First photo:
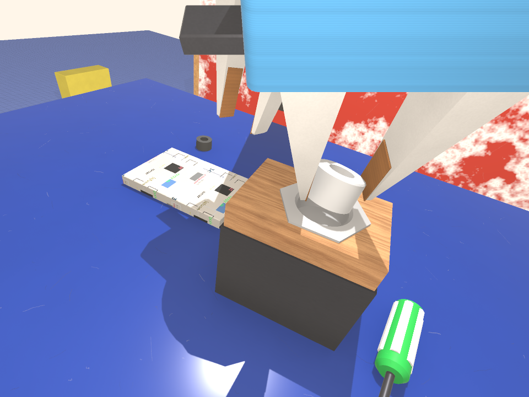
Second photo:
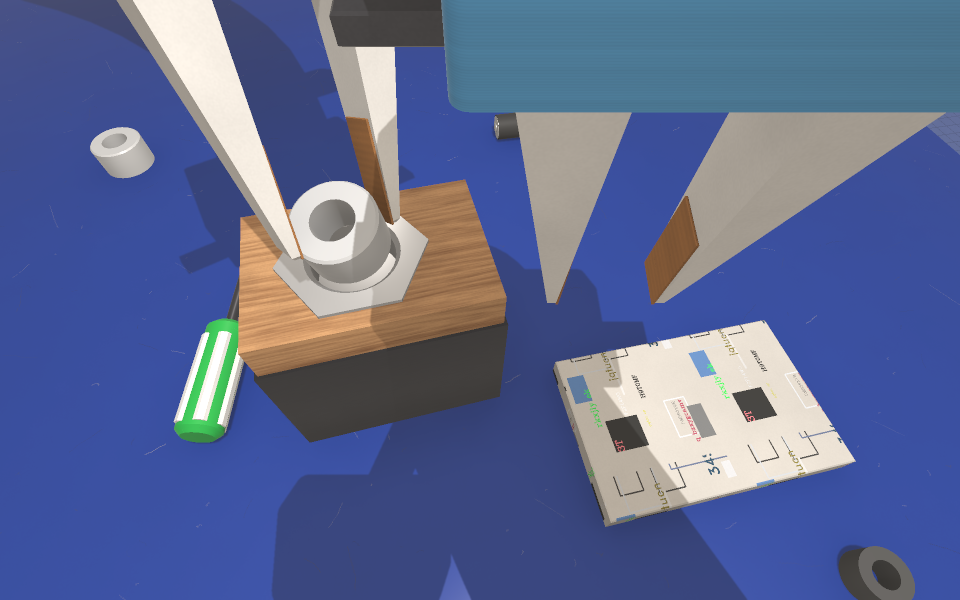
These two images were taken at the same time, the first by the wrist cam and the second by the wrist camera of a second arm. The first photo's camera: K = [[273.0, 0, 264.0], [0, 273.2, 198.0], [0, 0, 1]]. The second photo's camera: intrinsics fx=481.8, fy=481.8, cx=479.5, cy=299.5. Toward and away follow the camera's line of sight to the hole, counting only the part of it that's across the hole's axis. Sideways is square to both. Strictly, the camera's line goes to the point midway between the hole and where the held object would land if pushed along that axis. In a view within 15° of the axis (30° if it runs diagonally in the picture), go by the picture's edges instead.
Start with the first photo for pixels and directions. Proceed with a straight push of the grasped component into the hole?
Not yet. Tilt the grasped component's upper end 7 degrees to the left and 15 degrees toward the viewer, pivoting on its leading end. Then push it straight in.
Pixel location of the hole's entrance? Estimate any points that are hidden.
(323, 205)
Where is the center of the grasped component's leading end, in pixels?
(326, 198)
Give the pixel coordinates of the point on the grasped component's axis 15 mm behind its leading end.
(338, 178)
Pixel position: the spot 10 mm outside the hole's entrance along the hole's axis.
(328, 193)
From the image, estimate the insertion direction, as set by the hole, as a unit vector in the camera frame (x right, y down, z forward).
[-0.16, 0.77, 0.62]
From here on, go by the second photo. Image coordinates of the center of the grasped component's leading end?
(349, 244)
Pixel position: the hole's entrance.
(352, 253)
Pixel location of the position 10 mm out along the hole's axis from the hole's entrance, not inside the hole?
(346, 236)
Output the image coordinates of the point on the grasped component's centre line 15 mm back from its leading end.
(336, 226)
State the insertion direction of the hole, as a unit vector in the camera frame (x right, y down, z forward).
[-0.01, 0.56, 0.83]
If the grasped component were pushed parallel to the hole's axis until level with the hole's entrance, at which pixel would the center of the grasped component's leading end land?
(352, 253)
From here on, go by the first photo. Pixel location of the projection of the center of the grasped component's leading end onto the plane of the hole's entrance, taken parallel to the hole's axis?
(324, 205)
